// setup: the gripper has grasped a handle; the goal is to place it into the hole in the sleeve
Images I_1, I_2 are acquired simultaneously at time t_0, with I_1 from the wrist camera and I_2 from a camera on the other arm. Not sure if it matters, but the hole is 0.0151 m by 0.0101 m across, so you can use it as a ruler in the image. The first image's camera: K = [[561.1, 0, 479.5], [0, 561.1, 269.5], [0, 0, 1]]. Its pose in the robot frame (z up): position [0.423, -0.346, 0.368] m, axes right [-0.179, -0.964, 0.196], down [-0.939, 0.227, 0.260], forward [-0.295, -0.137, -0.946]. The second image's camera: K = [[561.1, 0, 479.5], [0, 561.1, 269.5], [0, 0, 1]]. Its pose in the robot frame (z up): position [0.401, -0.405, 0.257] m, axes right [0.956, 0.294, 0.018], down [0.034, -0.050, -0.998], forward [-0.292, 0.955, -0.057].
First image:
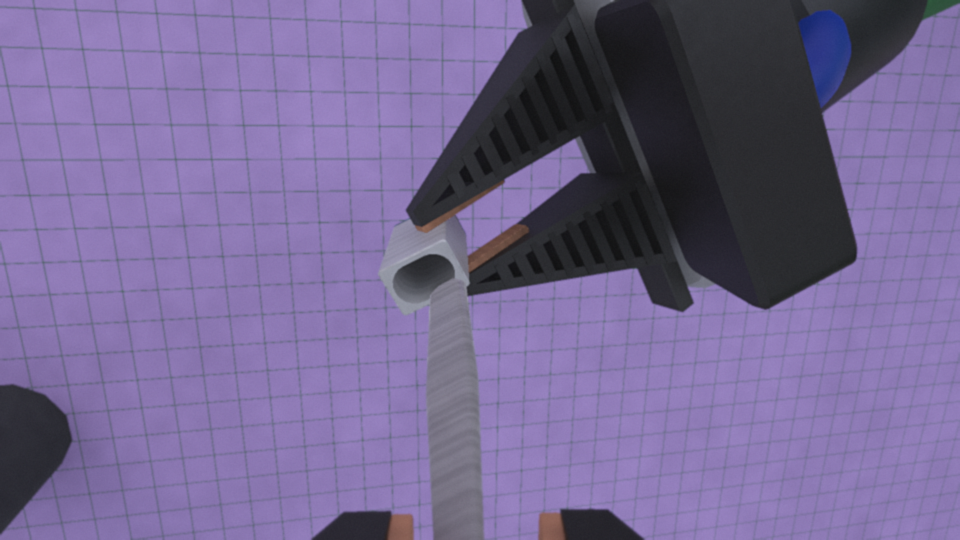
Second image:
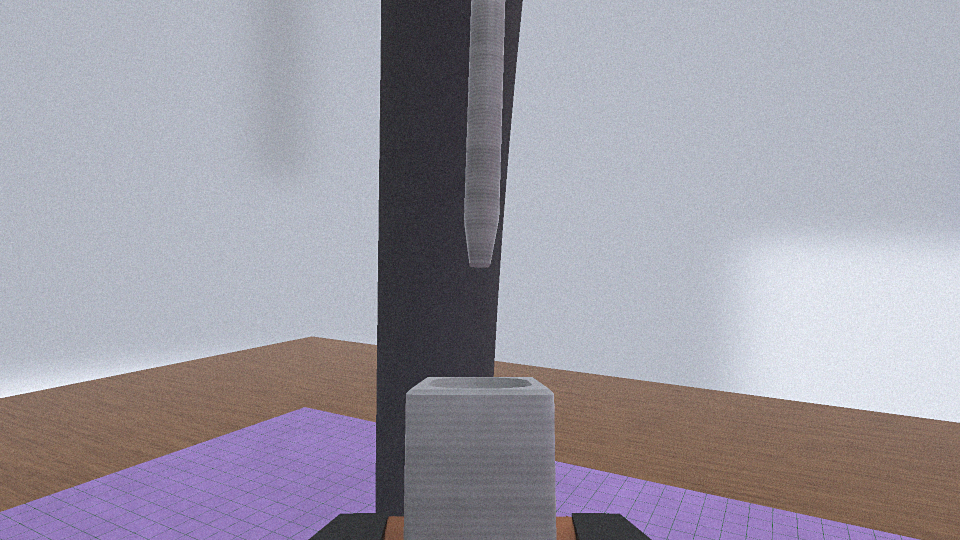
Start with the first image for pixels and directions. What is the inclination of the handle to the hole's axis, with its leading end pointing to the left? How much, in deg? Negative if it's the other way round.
1.2

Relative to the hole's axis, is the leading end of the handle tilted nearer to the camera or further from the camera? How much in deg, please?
Further, 2.9°

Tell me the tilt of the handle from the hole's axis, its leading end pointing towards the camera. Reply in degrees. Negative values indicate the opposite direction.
-2.9

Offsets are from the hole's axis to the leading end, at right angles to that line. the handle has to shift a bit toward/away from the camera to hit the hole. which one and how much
away, 3.4 mm

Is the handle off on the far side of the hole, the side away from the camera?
No

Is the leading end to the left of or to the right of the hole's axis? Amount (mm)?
Right, 5.4 mm

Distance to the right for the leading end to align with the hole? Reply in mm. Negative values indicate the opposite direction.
-5.4
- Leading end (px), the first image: (447, 285)
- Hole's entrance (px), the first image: (423, 279)
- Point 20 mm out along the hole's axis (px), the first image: (418, 316)
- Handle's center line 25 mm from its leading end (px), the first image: (449, 335)
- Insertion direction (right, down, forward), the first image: [-0.04, -0.36, 0.93]
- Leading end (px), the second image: (479, 265)
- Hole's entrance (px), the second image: (480, 382)
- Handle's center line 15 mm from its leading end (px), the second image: (484, 107)
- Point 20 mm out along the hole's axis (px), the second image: (480, 190)
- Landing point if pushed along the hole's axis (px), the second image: (479, 387)
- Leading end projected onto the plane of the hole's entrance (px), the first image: (448, 267)
